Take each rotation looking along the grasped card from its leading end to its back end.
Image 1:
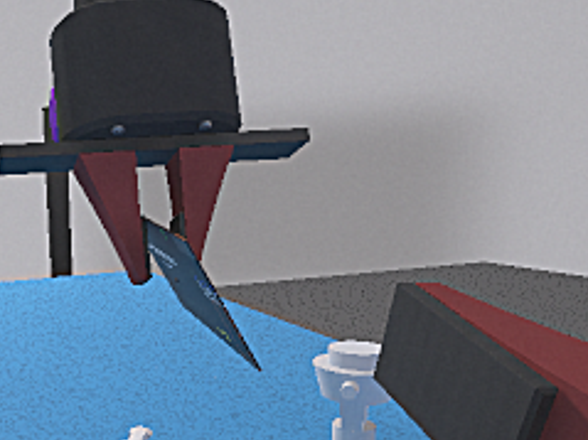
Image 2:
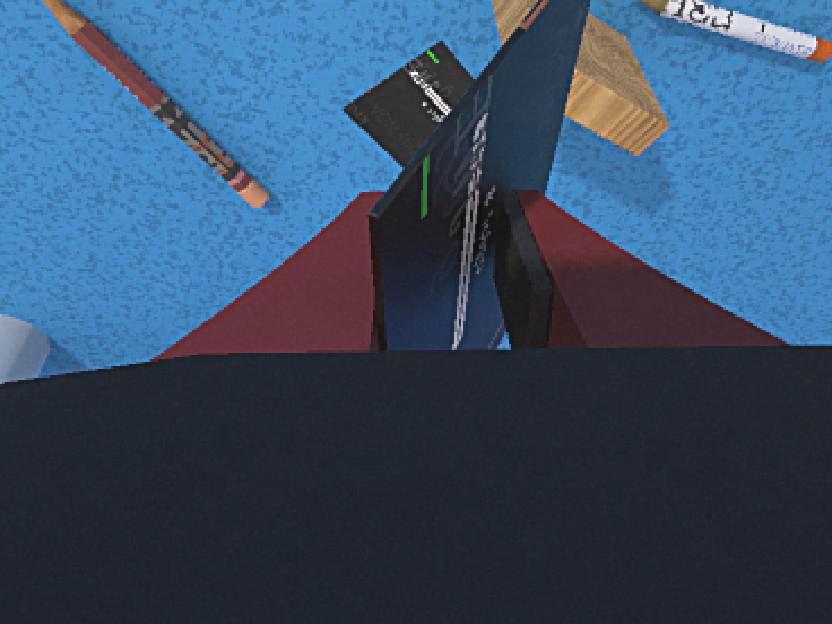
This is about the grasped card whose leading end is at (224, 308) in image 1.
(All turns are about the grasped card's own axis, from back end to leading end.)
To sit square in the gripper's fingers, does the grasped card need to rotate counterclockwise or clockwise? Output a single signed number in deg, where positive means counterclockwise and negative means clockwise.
-29.8
